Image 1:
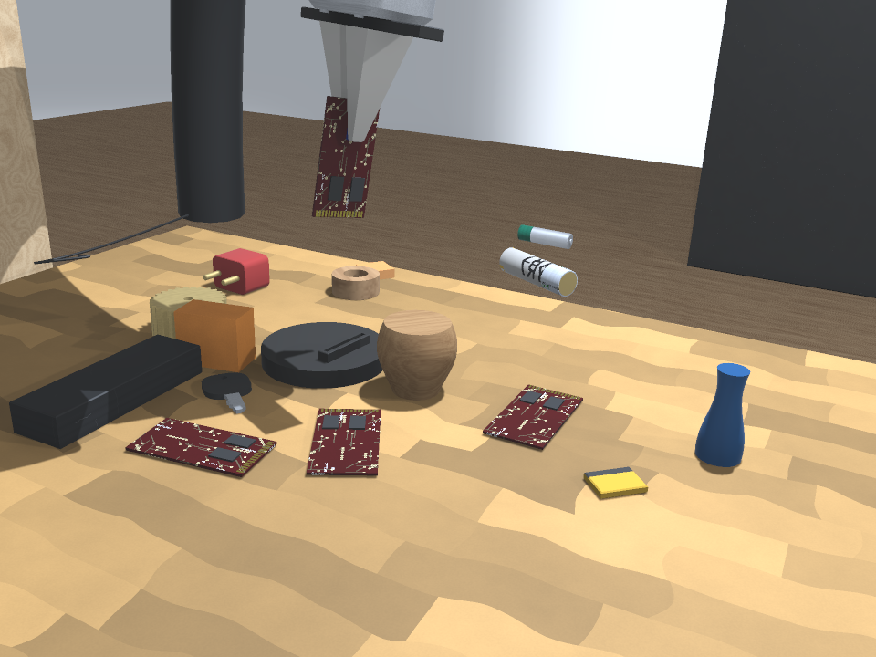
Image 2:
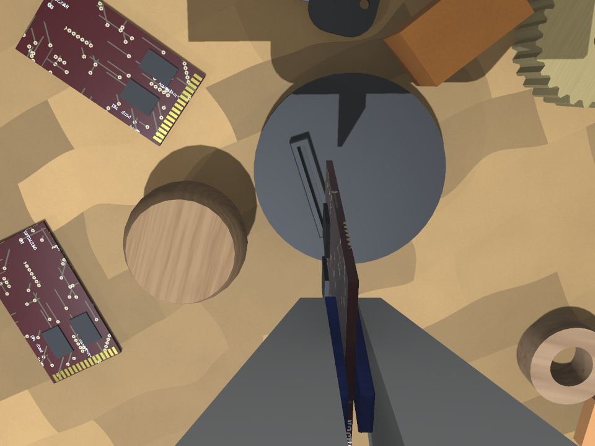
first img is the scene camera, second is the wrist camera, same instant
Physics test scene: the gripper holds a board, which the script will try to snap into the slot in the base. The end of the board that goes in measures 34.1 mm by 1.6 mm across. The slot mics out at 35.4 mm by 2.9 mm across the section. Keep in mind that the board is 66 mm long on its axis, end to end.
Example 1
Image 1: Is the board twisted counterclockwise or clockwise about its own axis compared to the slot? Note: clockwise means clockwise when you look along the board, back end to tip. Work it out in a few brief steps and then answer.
Across its tip, its midline runs from (312, 216) to (363, 217)
Matched to the slot, that would run from (318, 219) to (357, 215)
So it's rolled about 18° clockwise
=> Clockwise

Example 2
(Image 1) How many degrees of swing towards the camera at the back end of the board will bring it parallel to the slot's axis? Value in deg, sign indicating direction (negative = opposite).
3

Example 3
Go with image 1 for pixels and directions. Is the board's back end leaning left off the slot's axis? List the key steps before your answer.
Tip at (338, 217)
30 mm back along its center line: (345, 164)
If it were straight, that would be at (337, 164)
The difference has a component of 7.5 px right
At about 1.8 px/mm, that's 7.5 / 1.8 = 4.2 mm
Its back end leans asin(4.2 / 30) = 8° that way, so its tip points left
=> No
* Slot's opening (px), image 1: (344, 342)
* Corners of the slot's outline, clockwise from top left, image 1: (323, 350), (361, 333), (365, 334), (327, 351)
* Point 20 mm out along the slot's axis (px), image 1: (344, 311)
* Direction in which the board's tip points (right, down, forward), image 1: [-0.17, 0.94, 0.31]
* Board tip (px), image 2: (327, 223)
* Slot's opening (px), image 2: (313, 188)
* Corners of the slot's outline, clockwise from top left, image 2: (296, 147), (304, 144), (330, 229), (323, 231)
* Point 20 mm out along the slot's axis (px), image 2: (317, 198)
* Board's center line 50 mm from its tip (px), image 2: (342, 323)
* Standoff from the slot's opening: 78.8 mm
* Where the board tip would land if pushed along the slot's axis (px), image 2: (311, 176)
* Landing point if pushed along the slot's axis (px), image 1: (339, 344)

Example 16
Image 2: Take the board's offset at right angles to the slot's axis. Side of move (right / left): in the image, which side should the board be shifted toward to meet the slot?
Right

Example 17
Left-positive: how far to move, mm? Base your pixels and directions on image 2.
-1.2 mm
